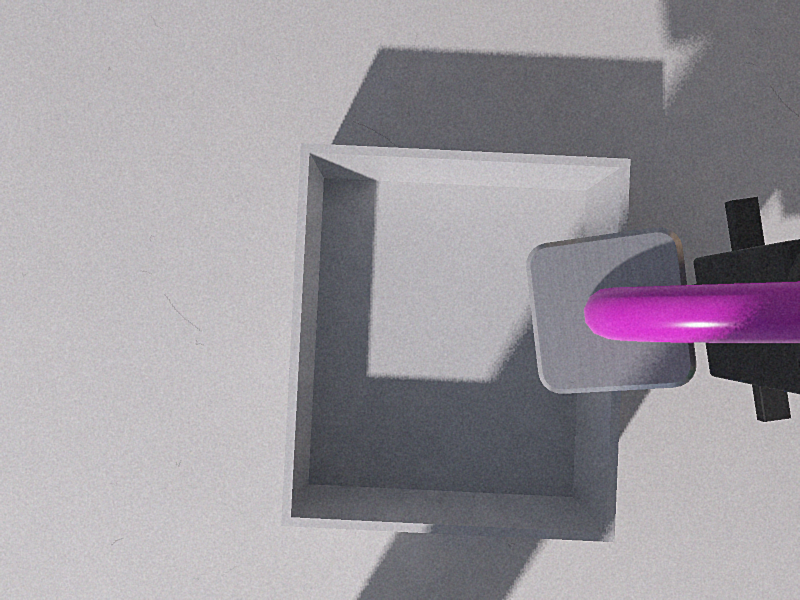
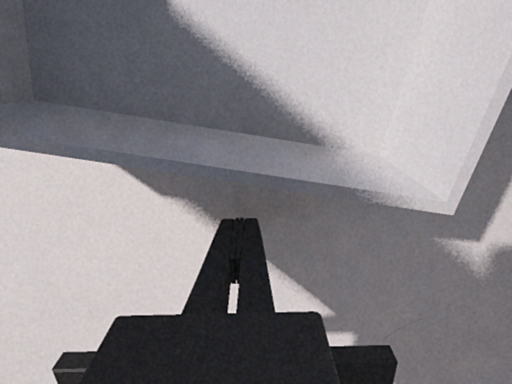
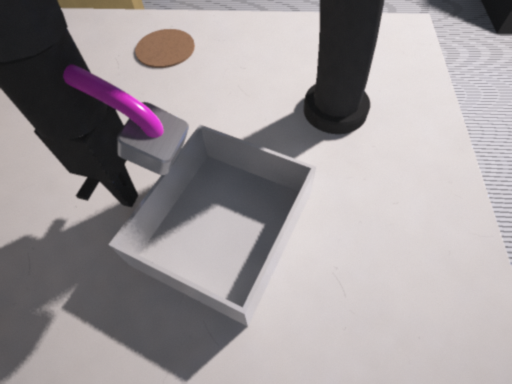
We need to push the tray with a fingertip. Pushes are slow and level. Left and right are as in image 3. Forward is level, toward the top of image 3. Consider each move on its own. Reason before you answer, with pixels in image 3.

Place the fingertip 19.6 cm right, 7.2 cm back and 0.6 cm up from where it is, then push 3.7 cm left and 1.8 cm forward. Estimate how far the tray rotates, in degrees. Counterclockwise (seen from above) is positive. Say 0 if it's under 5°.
Center of mass: [222, 220]
Path: [301, 254] to [265, 238]
Looking along the push, its line passes 0.2 cm right of the center of mass.
That leaves almost no lever to turn it.
Answer: 0

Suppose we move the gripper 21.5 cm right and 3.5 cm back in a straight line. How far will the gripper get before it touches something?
Path of the gripper's tip: [130, 200] to [315, 224]
Height above the table: 1.0 cm to 1.0 cm
After 3.4 cm, a finger hits the tray at [148, 192].
Answer: About 3.4 cm

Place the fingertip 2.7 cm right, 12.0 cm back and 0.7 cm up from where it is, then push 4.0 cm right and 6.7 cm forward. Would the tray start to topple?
Center of mass: [222, 220]
Path: [131, 302] to [179, 238]
The push is 1.7 cm up, and the edge of the base is 8.9 cm past the center of mass.
Tipping takes table friction over about 5.2, and most tables have less.
Answer: No

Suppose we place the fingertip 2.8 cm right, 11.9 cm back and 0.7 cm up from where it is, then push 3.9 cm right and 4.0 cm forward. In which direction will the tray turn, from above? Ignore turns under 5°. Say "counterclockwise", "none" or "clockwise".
Center of mass: [222, 220]
Path: [133, 301] to [178, 261]
The line of the push goes through the center of mass.
That leaves almost no lever to turn it.
Answer: none

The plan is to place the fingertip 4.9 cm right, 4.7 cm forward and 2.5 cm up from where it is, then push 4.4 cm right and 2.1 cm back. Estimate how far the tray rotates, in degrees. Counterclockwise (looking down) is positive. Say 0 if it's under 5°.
Center of mass: [222, 220]
Path: [172, 154] to [207, 168]
Looking along the push, its line passes 4.5 cm left of the center of mass.
Pushing on the left turns it clockwise.
Answer: -10

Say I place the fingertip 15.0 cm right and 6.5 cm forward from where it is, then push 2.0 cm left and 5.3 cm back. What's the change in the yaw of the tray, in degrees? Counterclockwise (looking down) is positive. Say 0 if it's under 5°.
Center of mass: [222, 220]
Path: [257, 154] to [241, 189]
Looking along the push, its line passes 0.1 cm left of the center of mass.
That leaves almost no lever to turn it.
Answer: 0
